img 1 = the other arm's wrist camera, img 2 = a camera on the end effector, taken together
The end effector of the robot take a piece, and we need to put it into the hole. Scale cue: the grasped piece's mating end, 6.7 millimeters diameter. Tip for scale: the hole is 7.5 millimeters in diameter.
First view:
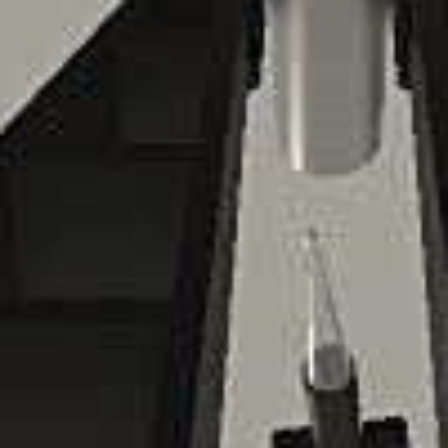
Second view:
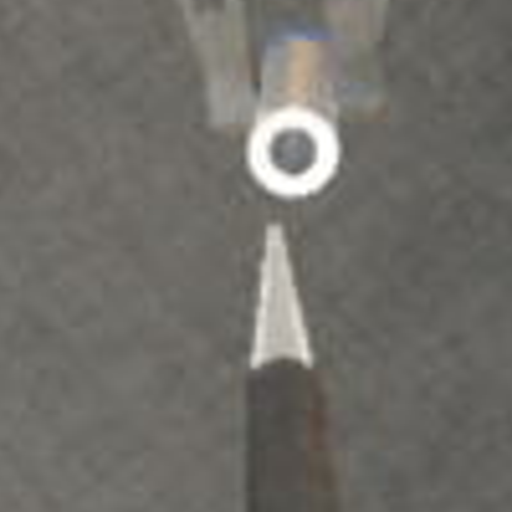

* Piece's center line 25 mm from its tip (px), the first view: (321, 314)
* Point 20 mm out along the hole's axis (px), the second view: (290, 195)
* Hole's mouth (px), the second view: (293, 152)
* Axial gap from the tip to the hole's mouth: 27.1 mm
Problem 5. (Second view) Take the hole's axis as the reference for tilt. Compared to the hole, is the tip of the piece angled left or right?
Left.
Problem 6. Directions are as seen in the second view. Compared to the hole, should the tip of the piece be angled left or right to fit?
Right.
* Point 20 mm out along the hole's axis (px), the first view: (328, 220)
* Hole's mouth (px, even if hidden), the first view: (328, 129)
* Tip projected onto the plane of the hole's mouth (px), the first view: (309, 114)
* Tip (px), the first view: (311, 234)
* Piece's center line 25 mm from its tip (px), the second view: (278, 308)
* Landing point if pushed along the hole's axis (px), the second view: (279, 167)
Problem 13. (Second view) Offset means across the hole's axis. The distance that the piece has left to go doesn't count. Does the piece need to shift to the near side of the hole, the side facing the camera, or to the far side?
near
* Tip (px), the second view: (273, 229)
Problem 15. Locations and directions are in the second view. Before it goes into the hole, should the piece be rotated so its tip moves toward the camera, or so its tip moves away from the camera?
It should be rotated so its tip moves away from the camera.
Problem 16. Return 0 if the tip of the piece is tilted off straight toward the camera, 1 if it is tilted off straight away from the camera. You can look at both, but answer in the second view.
0
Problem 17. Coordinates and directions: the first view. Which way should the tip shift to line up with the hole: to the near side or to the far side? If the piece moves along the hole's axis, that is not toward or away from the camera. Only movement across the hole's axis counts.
Near side
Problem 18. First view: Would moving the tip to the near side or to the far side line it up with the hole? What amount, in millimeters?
2.0 mm to the near side
